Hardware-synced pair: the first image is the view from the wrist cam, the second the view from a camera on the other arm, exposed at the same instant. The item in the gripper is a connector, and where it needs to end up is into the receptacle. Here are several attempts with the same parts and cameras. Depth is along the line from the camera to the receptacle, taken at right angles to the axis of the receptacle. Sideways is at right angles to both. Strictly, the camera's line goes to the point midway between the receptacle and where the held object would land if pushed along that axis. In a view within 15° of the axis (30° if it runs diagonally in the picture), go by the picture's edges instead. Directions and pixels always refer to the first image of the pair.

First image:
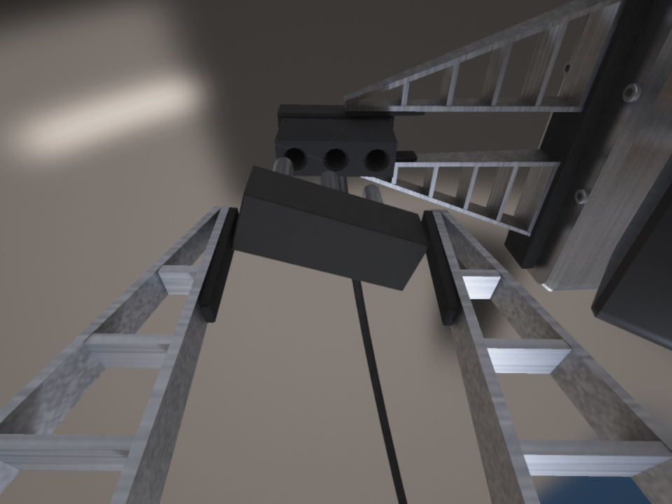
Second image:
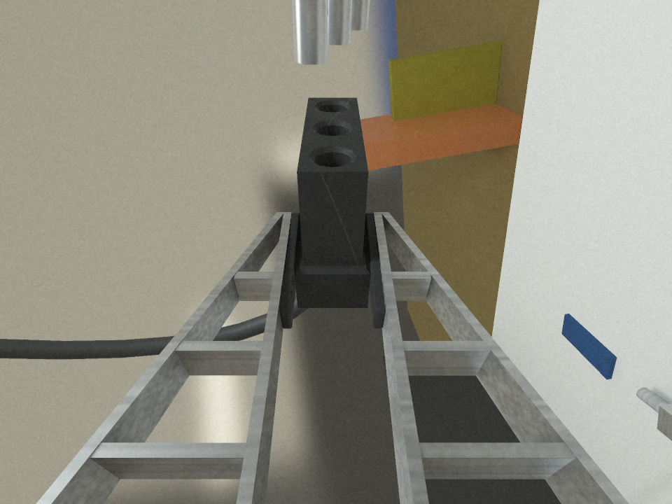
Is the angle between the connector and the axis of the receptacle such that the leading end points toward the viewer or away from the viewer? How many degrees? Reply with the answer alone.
1.2° away

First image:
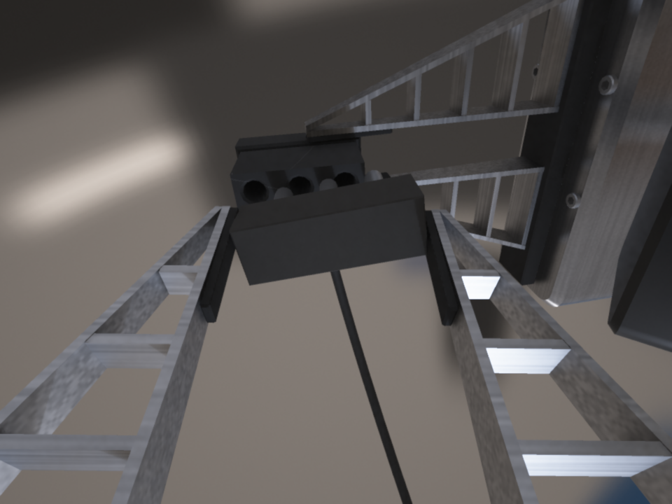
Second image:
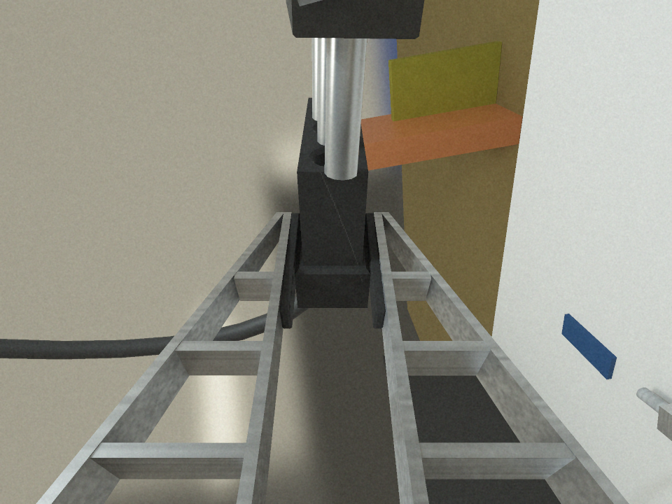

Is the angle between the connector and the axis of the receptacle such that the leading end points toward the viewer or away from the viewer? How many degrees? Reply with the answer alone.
1.5° away

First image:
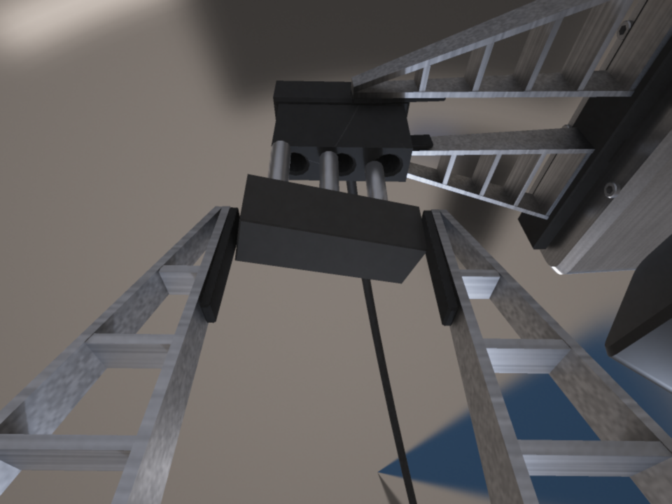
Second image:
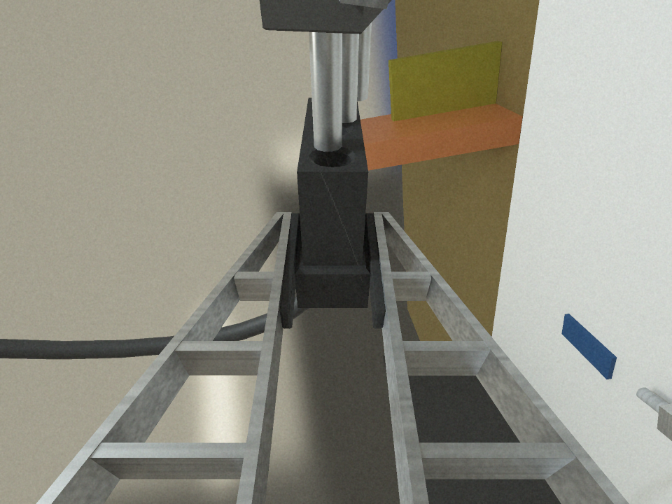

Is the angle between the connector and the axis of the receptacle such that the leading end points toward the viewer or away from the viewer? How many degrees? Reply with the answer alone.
0.7° toward

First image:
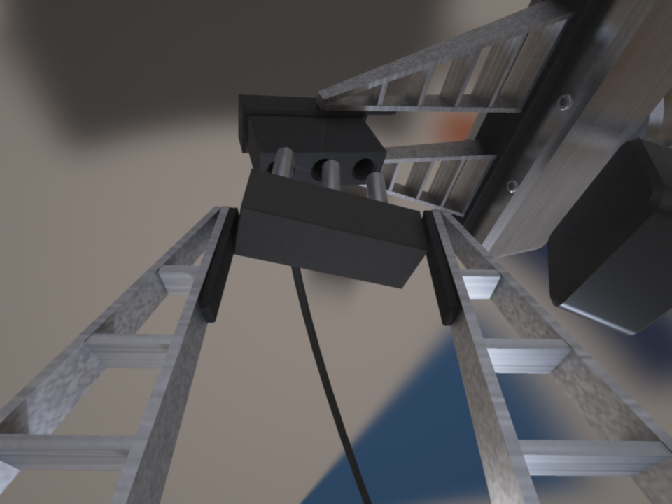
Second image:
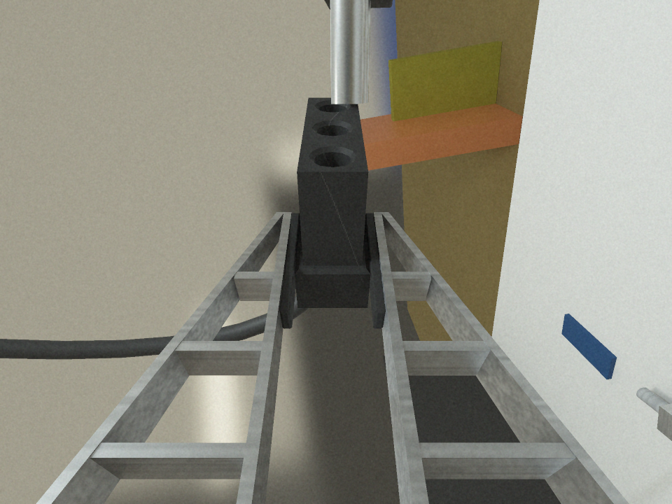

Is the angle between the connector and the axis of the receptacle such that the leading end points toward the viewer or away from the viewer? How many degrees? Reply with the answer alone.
9.2° away

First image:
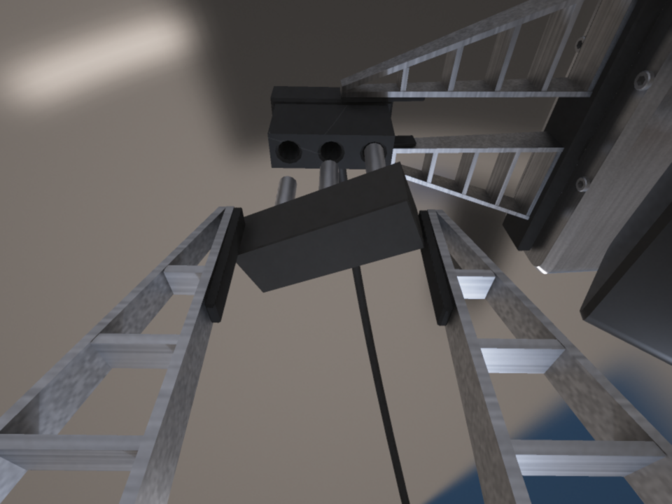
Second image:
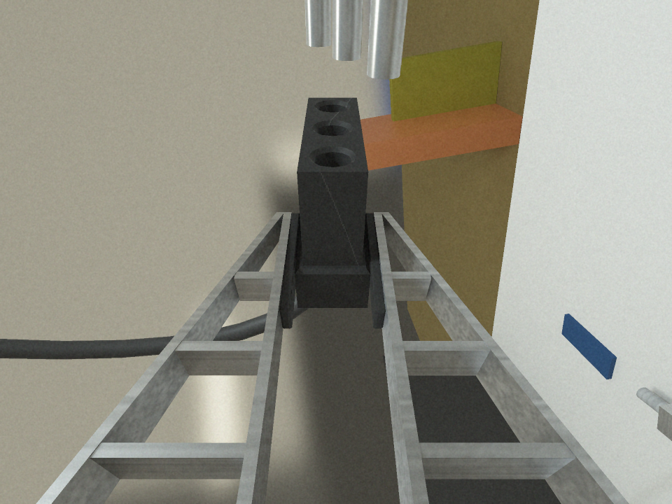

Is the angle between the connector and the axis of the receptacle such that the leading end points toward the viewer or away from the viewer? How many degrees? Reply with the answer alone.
0.0°
